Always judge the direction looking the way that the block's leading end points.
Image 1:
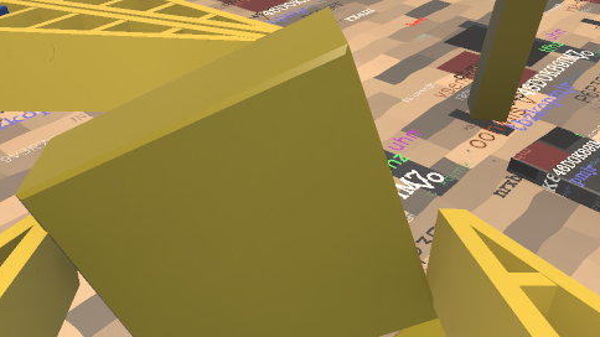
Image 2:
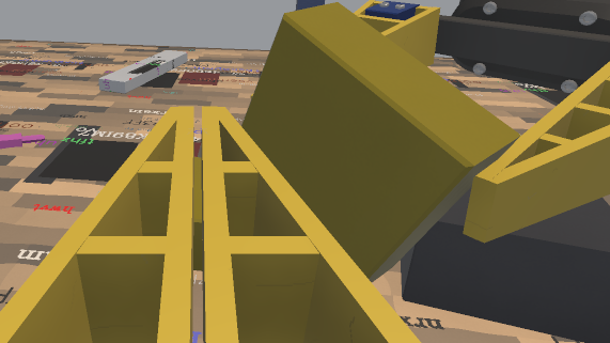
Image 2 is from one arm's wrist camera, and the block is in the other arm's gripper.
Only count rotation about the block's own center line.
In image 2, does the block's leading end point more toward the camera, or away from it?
toward
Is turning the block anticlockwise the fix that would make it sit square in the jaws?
no
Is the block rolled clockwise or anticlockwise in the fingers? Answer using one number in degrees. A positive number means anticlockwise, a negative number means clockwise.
24
